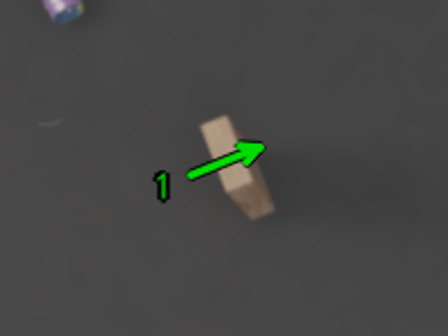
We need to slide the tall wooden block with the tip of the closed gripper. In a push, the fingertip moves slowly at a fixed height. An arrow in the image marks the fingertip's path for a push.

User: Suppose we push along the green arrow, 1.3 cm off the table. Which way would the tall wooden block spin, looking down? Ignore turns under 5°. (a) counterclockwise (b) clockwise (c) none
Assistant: b
